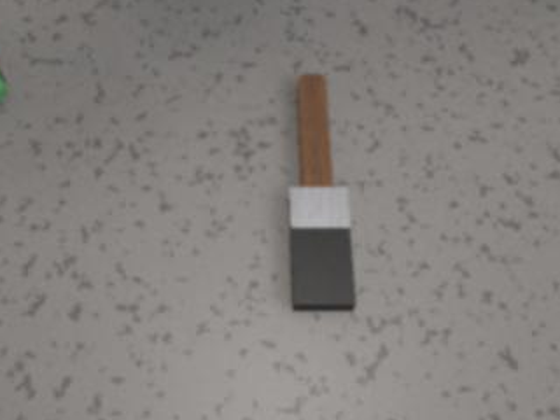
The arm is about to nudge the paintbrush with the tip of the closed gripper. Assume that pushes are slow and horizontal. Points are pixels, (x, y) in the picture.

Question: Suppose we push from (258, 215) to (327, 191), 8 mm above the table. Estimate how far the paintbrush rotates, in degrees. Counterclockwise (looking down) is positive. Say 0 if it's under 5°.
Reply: 0
